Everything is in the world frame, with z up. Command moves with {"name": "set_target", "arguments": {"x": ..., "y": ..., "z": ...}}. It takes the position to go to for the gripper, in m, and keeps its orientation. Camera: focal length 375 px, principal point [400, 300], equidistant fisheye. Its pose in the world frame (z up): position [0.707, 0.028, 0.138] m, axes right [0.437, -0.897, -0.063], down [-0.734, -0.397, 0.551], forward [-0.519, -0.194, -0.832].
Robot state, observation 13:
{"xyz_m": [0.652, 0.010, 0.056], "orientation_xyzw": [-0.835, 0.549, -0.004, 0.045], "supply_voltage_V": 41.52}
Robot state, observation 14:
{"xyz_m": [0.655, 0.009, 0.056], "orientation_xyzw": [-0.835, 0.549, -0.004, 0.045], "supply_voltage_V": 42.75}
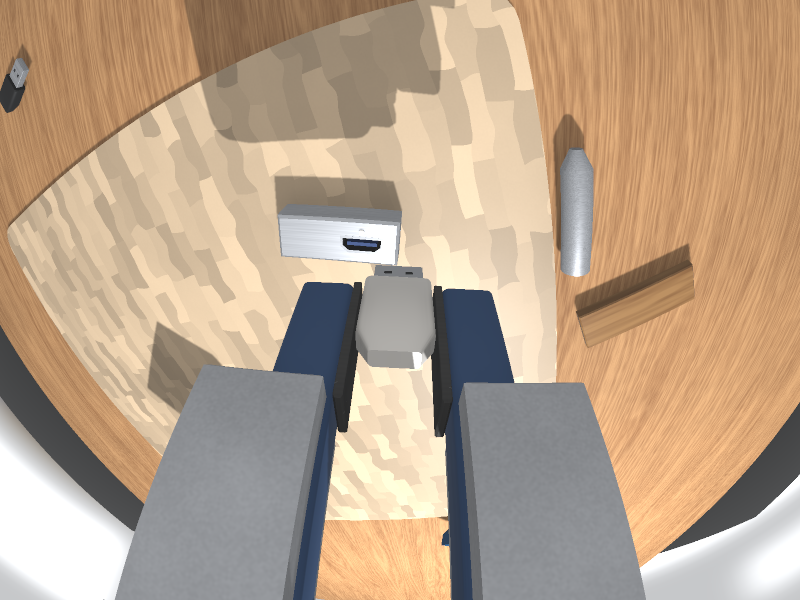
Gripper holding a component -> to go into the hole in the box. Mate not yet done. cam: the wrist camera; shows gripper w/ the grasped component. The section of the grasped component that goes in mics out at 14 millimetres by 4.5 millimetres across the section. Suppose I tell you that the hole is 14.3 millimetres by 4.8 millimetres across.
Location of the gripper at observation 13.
[0.652, 0.010, 0.056]
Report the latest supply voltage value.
42.75 V
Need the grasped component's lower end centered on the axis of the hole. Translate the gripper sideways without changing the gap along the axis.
{"name": "set_target", "arguments": {"x": 0.645, "y": 0.021, "z": 0.056}}
